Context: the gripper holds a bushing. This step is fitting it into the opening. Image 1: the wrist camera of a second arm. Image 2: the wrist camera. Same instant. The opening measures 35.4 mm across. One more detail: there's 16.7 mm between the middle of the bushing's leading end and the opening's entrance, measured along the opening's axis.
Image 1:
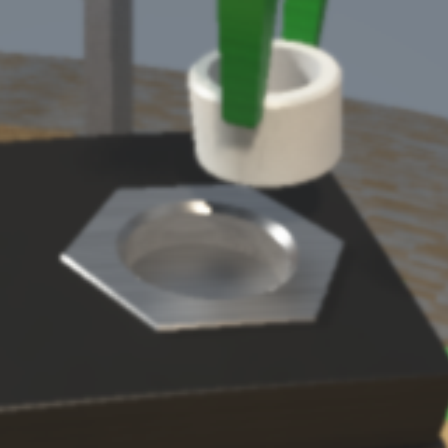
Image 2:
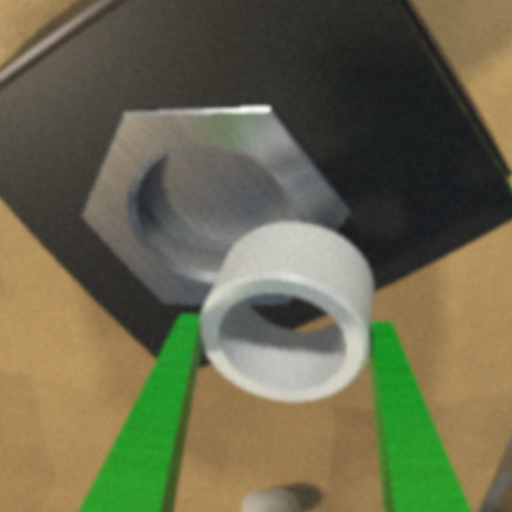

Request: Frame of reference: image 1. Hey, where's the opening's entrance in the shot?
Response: (207, 246)
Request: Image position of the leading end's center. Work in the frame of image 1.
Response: (269, 147)
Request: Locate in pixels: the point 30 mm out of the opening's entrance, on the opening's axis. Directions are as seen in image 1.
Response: (219, 118)
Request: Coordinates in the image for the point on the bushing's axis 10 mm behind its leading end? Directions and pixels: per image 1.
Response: (267, 107)
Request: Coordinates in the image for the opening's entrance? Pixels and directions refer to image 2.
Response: (210, 218)
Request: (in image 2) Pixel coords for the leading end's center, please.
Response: (297, 287)
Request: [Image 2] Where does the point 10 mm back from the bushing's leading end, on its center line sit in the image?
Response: (289, 315)
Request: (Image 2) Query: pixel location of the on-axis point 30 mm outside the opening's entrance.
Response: (190, 307)
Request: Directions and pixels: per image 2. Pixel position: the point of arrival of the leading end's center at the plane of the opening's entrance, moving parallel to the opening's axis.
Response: (298, 239)
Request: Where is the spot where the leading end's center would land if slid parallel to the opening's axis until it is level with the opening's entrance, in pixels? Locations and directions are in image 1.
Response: (260, 212)
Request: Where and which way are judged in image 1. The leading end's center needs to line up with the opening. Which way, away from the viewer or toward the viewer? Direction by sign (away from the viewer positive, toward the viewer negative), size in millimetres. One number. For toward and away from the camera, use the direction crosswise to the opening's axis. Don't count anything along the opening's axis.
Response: -17
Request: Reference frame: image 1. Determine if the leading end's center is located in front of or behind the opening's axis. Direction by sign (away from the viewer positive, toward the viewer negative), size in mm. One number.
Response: +17
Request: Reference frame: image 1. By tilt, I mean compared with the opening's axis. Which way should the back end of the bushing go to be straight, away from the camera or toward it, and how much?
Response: Away from the camera, 5 degrees.
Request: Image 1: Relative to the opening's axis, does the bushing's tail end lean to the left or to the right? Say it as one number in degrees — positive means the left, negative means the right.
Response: +8
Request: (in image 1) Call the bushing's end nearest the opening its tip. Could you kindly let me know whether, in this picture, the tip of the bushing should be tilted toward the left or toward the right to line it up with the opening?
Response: The tip should be tilted toward the left.
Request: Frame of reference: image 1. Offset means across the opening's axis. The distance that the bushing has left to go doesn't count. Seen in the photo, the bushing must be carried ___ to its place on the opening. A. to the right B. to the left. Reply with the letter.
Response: B
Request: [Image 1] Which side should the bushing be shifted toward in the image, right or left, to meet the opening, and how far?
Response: Left, 11 mm
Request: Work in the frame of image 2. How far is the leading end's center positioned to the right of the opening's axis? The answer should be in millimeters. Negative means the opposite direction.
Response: +20
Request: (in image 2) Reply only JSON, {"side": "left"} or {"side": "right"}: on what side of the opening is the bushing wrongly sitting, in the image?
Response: {"side": "right"}
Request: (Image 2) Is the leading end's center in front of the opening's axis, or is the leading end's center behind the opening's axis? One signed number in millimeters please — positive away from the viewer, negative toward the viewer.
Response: +3
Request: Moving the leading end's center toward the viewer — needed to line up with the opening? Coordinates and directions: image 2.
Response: yes
